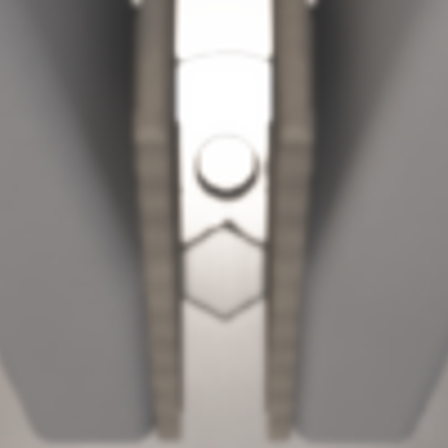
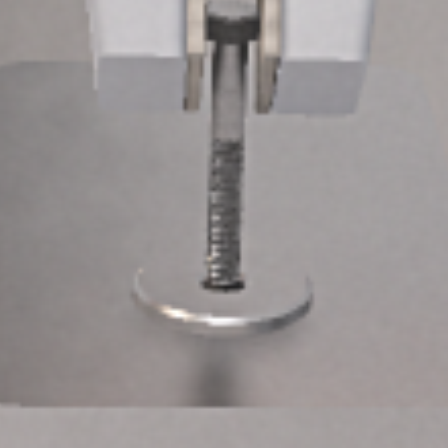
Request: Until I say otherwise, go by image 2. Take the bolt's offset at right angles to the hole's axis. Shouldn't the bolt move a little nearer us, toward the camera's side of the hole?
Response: No

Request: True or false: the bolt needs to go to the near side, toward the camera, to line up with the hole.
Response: False
